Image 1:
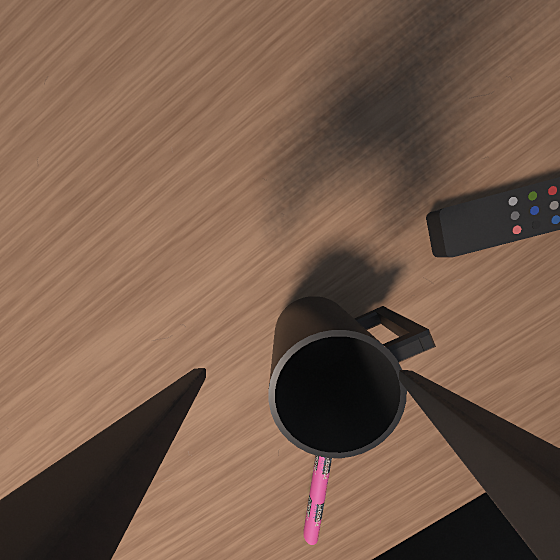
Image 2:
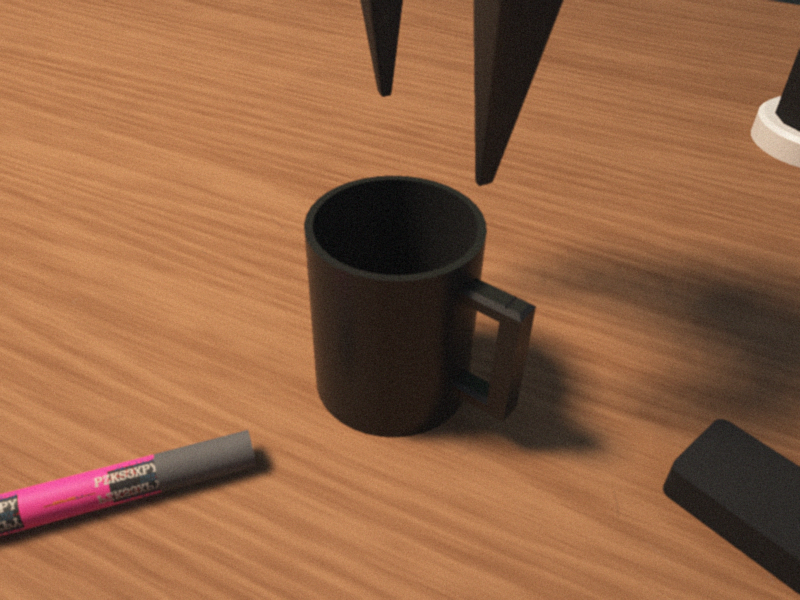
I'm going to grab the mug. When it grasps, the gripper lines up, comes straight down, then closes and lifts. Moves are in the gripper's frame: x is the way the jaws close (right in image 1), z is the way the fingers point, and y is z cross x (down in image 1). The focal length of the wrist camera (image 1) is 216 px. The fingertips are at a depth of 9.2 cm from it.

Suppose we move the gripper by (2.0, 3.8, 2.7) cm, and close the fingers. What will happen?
It's held firmly, and lifts cleanly.

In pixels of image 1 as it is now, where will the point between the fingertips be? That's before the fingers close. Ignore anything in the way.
(331, 410)

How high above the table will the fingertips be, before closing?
9.0 cm

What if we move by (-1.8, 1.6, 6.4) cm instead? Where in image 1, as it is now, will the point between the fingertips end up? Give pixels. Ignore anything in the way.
(268, 346)

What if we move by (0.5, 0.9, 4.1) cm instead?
(303, 351)
